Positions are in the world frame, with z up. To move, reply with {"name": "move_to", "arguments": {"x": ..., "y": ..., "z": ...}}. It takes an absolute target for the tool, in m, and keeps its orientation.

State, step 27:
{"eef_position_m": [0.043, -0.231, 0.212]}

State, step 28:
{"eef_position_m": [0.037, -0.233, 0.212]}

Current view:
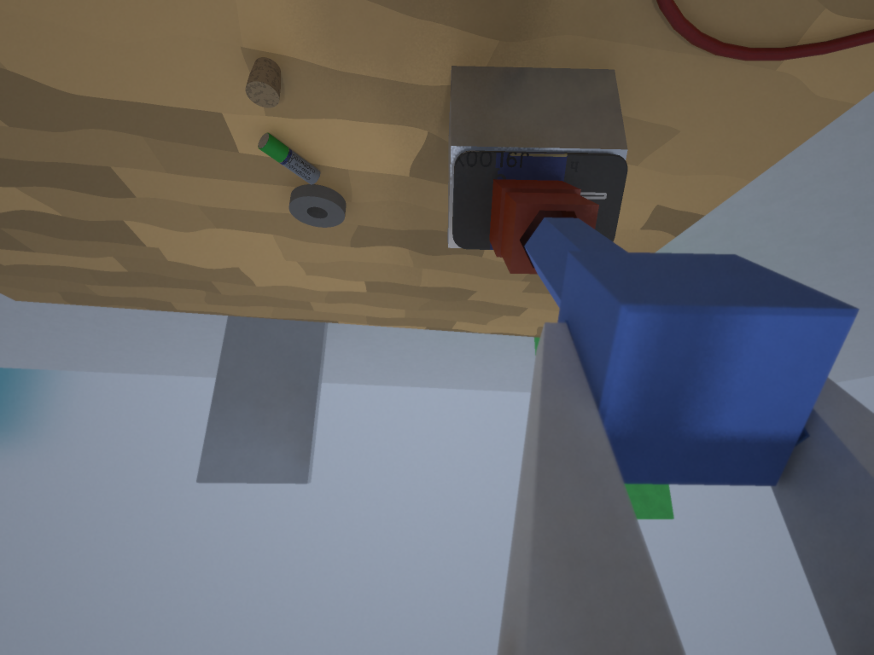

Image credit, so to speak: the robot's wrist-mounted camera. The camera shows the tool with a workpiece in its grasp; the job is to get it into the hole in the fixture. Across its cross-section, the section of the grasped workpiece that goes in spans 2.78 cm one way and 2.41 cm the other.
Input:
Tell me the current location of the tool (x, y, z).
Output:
[0.037, -0.233, 0.212]
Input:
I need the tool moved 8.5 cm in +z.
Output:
{"name": "move_to", "arguments": {"x": 0.037, "y": -0.233, "z": 0.297}}
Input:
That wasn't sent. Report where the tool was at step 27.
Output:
[0.043, -0.231, 0.212]
